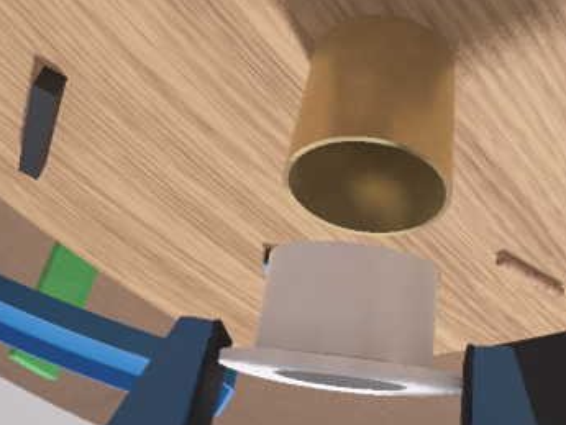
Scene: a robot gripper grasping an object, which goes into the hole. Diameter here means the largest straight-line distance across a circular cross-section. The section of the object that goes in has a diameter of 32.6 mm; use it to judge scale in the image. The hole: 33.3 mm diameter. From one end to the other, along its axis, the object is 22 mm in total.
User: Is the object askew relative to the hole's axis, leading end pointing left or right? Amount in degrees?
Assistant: 1.4° left

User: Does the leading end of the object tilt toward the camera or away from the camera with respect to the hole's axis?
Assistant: Toward

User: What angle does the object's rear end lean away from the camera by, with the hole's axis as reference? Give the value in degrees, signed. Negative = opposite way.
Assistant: 11.8

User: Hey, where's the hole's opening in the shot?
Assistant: (366,191)

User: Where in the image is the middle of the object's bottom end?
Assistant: (353,268)

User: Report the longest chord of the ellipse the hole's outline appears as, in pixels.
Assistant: 159

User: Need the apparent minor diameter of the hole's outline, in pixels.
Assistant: 90

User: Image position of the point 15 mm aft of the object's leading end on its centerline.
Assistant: (344,343)

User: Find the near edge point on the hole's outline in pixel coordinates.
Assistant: (373,142)

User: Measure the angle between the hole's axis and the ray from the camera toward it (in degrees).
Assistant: 55.3

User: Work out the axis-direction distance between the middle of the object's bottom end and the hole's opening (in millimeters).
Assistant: 18.5

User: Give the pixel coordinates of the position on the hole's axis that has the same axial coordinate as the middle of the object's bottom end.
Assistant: (355,268)

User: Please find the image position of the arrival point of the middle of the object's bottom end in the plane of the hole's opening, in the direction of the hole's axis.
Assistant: (365,191)
